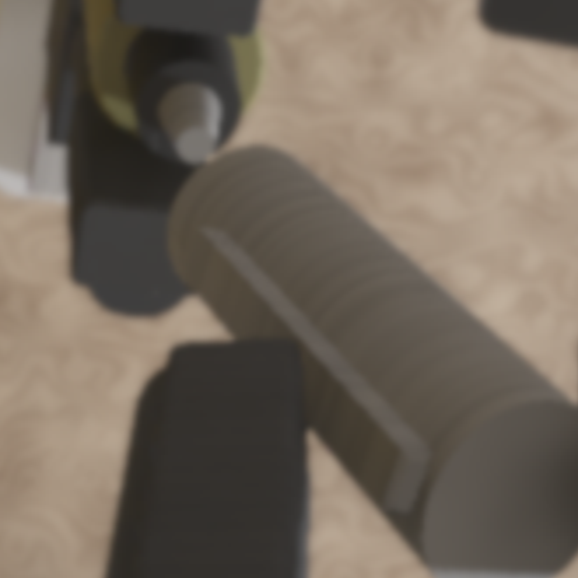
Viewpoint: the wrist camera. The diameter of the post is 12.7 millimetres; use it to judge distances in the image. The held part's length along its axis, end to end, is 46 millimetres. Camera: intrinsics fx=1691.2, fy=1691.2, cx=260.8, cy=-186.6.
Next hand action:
Swing the held part's rear end 17° left, pivoting on its leading end. Move the held part 0.27 cm left and 0.14 cm to the near side. Then guide it straight on.
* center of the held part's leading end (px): [242, 220]
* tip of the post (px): [196, 145]
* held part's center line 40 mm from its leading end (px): [470, 453]
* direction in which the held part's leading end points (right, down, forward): [-0.42, -0.20, 0.89]
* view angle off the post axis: 26°
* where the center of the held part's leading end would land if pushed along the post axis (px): [225, 151]
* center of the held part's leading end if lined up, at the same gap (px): [211, 214]
